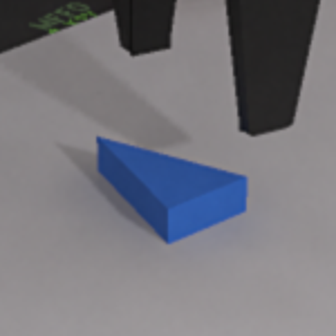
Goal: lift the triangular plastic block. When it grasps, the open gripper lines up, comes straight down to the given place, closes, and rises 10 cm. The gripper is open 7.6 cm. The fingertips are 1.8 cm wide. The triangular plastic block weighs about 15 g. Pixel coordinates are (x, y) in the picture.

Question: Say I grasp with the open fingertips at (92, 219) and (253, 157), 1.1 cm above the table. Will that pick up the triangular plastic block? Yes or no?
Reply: Yes
